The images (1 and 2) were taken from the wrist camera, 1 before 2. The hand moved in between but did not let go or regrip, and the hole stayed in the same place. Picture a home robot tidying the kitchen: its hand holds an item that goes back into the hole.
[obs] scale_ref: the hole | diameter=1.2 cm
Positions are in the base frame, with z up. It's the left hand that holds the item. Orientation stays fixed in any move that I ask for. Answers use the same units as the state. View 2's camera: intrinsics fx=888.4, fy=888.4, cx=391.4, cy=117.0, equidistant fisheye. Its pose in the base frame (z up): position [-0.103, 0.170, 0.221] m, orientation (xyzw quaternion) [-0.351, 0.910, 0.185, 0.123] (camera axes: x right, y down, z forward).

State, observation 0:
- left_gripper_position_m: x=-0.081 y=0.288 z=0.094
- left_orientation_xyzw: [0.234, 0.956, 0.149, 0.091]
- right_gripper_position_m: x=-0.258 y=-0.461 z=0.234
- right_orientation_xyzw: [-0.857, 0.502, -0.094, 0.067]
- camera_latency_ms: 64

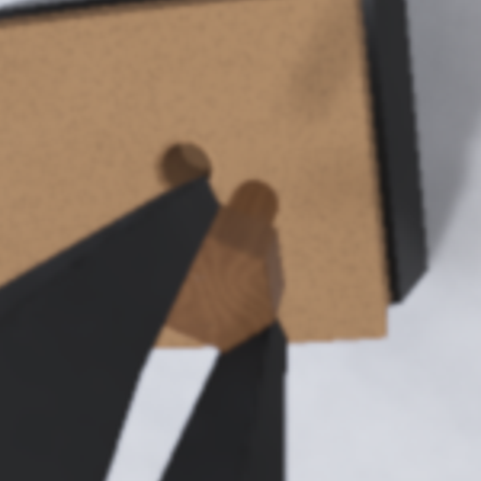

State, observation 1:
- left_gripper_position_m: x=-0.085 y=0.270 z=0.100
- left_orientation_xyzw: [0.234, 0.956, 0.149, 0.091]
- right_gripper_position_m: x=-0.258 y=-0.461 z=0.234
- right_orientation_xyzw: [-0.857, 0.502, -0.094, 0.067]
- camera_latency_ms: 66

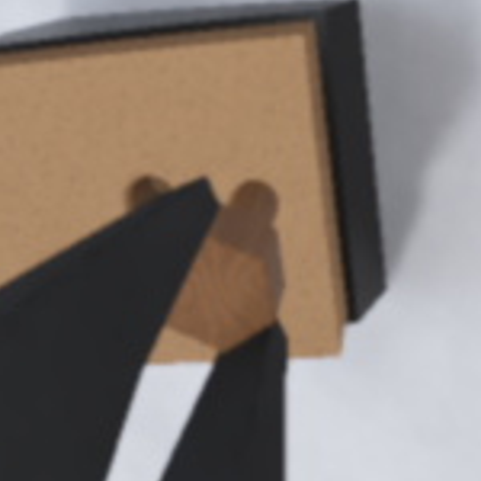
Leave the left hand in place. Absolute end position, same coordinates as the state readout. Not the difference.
x=-0.085 y=0.270 z=0.100

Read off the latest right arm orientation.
[-0.857, 0.502, -0.094, 0.067]
